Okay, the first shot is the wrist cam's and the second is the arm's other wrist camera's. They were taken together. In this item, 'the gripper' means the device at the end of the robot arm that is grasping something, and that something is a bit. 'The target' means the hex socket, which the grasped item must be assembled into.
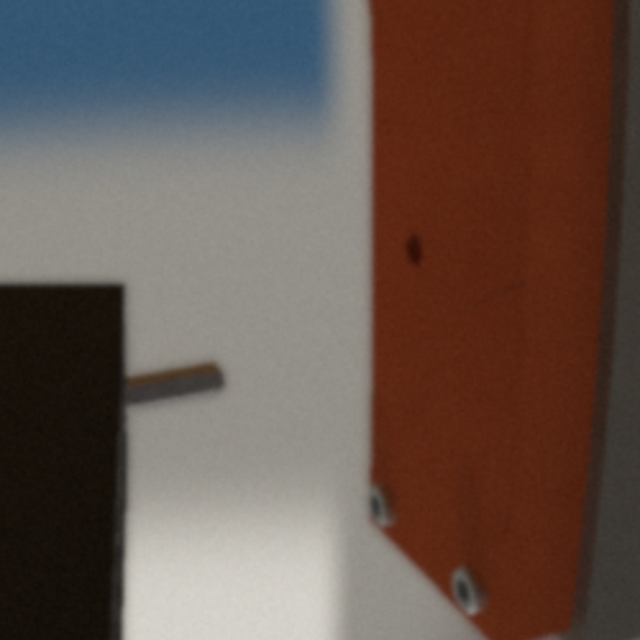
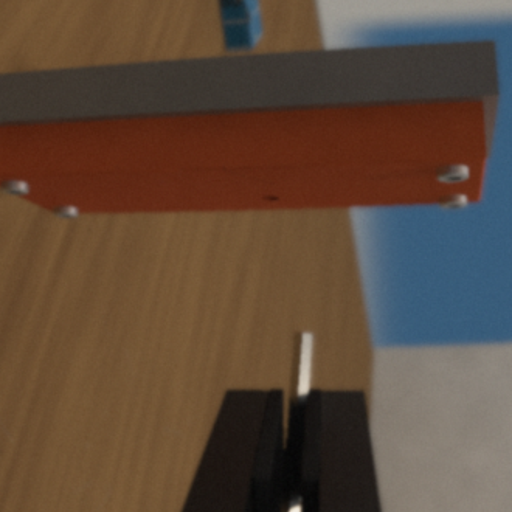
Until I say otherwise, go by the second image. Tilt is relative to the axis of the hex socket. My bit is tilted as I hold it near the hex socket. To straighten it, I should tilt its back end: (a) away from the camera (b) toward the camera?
a
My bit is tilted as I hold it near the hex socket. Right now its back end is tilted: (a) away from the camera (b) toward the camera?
b
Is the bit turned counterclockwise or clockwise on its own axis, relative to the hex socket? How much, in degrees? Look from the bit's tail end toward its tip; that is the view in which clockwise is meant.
Hard to tell from this view: somewhere between 15 degrees clockwise and 13 degrees counterclockwise. A closer look or another angle would help.
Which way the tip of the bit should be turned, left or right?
It should be turned to the left.
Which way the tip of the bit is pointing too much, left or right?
It points too much to the right.
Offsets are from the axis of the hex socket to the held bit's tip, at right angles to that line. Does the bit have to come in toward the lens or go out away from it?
out
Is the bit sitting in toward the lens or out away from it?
in
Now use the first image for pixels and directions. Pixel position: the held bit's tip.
[218, 378]
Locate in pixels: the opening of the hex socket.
[413, 248]
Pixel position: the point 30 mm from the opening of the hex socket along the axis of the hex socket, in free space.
[155, 289]
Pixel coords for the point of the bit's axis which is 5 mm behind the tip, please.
[173, 386]
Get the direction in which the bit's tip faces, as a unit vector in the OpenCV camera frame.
[0.91, -0.11, 0.40]
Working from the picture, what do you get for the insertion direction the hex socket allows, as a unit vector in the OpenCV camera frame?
[0.95, -0.13, 0.28]
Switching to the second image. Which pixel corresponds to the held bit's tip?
[303, 333]
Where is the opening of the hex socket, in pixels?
[269, 198]
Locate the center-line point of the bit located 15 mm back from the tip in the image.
[297, 418]
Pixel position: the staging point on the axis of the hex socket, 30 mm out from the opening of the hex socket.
[267, 357]
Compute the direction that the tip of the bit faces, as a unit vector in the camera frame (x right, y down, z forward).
[0.07, -0.91, 0.41]
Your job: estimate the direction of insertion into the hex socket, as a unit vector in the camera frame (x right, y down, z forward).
[0.00, -0.95, 0.31]
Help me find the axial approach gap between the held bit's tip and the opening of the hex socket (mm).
25.9
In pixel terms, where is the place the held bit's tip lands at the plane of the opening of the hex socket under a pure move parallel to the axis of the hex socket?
[304, 188]
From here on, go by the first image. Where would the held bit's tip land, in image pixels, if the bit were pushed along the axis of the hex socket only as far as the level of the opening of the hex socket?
[442, 336]
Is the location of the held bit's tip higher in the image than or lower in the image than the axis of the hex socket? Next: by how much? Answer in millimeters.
10.0 mm lower
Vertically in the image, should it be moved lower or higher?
Higher
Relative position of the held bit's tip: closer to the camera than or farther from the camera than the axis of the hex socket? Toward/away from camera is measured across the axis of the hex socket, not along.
Closer
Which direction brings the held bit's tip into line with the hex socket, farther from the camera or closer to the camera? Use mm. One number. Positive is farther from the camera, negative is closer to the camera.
3.1
